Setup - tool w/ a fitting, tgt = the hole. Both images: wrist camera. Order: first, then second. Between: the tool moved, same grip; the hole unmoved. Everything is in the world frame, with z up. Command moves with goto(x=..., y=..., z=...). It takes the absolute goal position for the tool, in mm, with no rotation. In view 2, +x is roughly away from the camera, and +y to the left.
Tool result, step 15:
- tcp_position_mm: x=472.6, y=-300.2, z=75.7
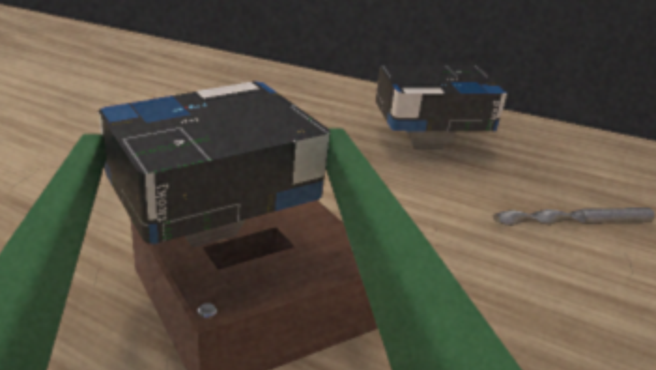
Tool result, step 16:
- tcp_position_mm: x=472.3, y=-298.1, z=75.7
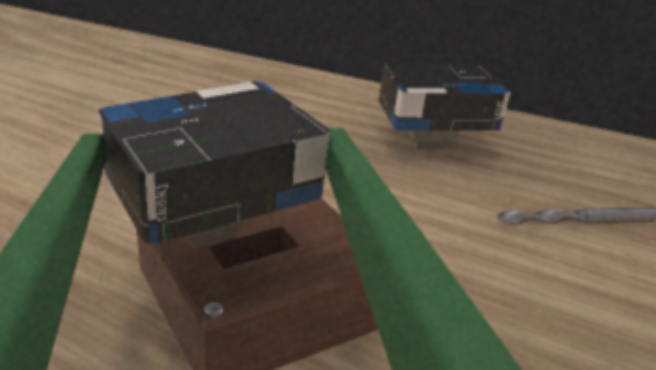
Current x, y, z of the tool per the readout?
x=472.3, y=-298.1, z=75.7
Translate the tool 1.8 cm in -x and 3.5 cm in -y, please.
goto(x=454.3, y=-333.1, z=75.7)
